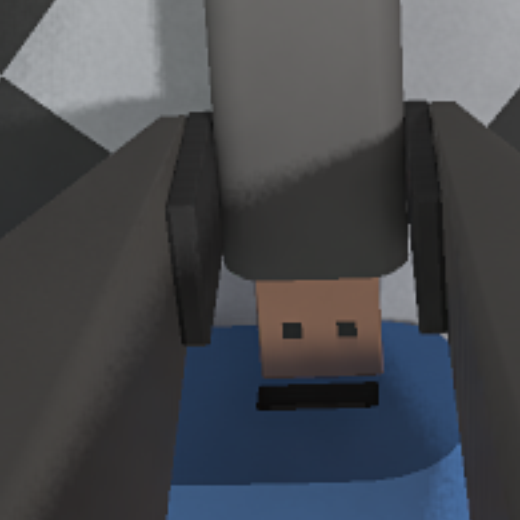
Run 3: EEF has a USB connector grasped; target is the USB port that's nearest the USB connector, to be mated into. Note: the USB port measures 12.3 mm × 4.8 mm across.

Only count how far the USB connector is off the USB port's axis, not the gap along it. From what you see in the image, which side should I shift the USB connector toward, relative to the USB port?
The left

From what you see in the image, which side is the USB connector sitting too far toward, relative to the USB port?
The right

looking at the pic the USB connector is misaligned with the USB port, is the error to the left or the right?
to the right
